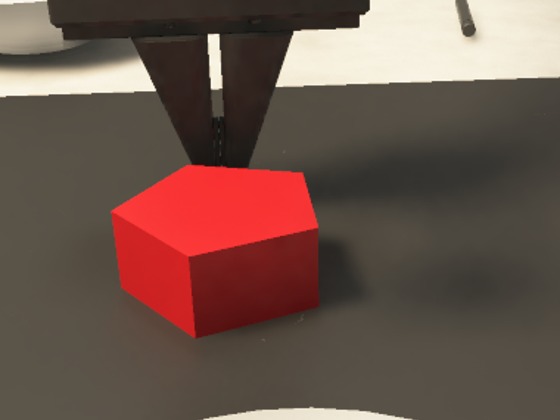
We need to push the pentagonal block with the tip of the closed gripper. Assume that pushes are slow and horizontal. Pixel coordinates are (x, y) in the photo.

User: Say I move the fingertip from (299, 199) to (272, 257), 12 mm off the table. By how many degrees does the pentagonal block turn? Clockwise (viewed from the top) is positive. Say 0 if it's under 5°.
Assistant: 27
